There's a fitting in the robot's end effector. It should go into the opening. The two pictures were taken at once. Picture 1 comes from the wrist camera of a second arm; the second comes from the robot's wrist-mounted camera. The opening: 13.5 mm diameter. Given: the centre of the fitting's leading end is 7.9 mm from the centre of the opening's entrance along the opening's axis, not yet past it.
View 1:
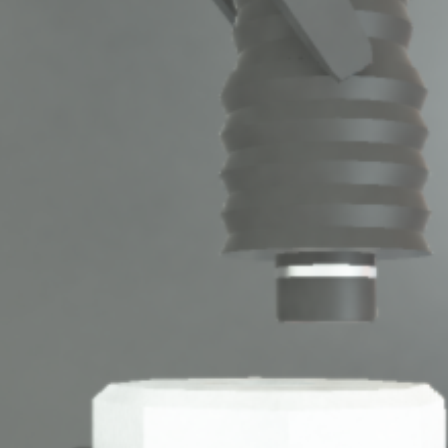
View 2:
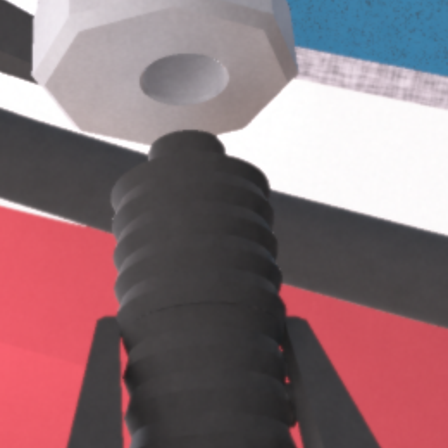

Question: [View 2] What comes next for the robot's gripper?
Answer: Move the fitting 9 mm nearer to the camera. Then slide it straight in.
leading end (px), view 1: (325, 322)
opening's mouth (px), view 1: (258, 383)
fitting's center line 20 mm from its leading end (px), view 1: (323, 170)
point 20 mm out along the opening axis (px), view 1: (256, 229)
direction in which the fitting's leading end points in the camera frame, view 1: [0.00, 0.99, -0.12]
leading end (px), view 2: (186, 149)
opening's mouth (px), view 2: (184, 80)
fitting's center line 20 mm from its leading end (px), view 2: (195, 259)
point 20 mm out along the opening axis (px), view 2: (191, 186)
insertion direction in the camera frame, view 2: [-0.01, -0.82, 0.57]
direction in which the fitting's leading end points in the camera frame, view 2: [-0.02, -0.82, 0.57]
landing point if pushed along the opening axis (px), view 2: (183, 110)
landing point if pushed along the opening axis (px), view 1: (326, 382)
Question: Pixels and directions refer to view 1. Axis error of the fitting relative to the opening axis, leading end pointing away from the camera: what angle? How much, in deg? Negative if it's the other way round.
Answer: -1
